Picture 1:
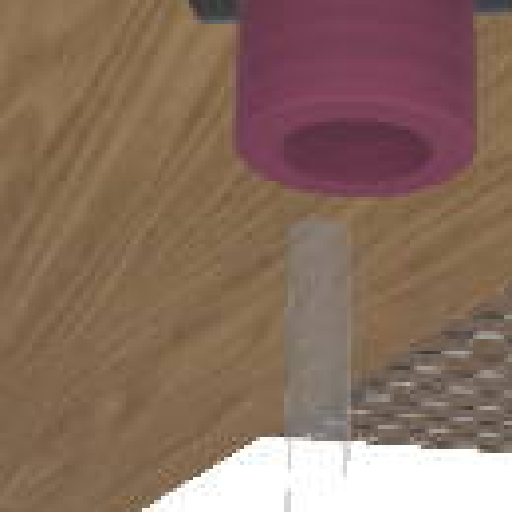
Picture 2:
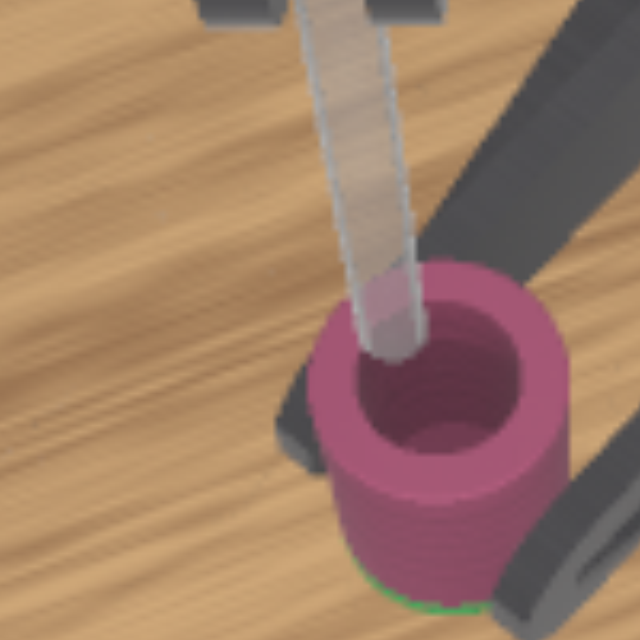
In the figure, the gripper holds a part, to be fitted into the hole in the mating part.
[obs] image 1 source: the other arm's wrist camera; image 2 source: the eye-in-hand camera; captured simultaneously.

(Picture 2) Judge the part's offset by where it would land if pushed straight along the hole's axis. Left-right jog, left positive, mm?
-4 mm
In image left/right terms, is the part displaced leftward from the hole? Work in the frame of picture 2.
Yes
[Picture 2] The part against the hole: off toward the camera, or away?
away
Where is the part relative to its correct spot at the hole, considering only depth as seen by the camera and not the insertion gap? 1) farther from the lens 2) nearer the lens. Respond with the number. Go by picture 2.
1
